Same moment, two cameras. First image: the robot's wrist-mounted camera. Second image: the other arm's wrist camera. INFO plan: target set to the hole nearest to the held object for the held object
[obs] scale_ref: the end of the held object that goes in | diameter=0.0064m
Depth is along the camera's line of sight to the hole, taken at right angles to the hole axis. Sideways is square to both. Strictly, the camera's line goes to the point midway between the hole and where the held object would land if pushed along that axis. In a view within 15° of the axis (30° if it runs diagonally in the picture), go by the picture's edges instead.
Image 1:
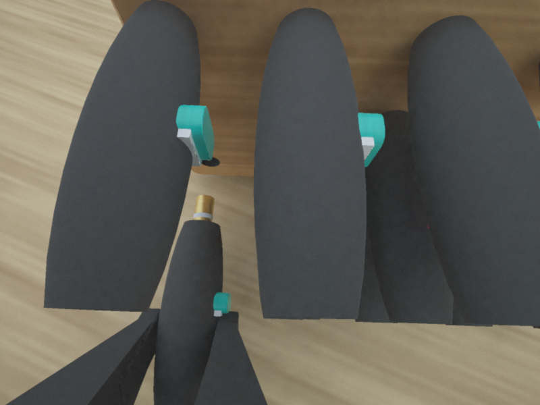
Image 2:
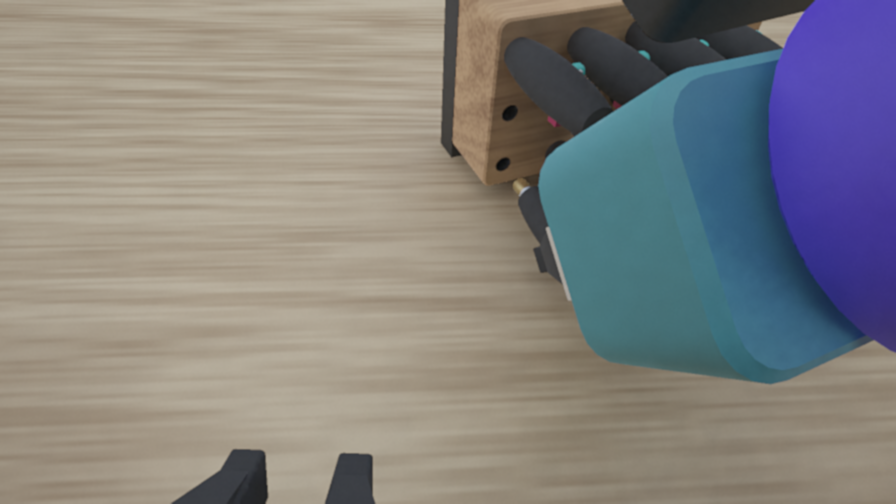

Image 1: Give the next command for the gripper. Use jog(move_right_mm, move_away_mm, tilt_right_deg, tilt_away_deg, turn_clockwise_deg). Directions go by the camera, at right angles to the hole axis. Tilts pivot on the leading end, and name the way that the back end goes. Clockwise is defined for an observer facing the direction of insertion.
jog(-0.3, -0.3, 0, 0, 0)
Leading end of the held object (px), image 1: (205, 198)
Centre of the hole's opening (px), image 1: (209, 161)
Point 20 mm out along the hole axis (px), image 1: (203, 212)
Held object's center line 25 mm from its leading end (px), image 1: (196, 270)
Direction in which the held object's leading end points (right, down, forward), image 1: [0.03, -0.92, 0.38]
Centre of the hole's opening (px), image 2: (503, 164)
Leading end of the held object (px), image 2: (519, 183)
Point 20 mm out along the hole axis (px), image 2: (524, 190)
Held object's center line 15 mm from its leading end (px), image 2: (536, 205)
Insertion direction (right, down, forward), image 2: [-0.40, -0.67, 0.63]
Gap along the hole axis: 15 mm
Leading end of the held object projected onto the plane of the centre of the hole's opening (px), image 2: (503, 164)
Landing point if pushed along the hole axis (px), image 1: (210, 162)
